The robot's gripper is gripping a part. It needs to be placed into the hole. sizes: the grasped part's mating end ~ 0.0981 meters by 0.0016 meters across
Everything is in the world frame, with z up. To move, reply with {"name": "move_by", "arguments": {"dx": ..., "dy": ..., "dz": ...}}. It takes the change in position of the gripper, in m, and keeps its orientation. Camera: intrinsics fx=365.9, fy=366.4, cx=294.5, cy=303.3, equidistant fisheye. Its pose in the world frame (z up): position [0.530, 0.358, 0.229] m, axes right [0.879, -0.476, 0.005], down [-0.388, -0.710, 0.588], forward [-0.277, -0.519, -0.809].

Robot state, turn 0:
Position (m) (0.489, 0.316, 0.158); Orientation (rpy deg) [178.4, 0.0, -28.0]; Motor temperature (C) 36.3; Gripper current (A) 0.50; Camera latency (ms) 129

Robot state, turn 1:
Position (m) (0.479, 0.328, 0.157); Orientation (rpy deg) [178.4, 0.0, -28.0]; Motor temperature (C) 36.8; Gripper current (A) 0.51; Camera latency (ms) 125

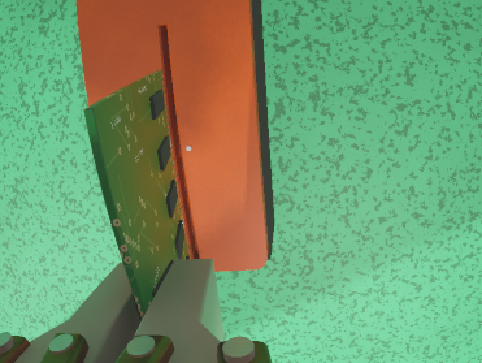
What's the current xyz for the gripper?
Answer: (0.479, 0.328, 0.157)
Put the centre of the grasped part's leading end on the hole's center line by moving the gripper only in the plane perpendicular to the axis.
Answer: {"name": "move_by", "arguments": {"dx": 0.004, "dy": 0.018, "dz": 0.000}}
